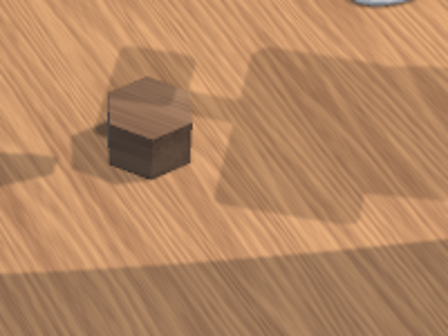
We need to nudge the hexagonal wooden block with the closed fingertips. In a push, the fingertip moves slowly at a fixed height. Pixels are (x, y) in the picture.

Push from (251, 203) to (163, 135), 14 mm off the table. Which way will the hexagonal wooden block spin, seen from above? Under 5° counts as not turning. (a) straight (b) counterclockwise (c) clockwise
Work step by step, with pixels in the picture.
In the picture, it goes mostly left.
The center of mass is at (149, 127).
The push's line passes through the center of mass.
Pushing left, through the center of mass, slides it with almost no turn.
Answer: a
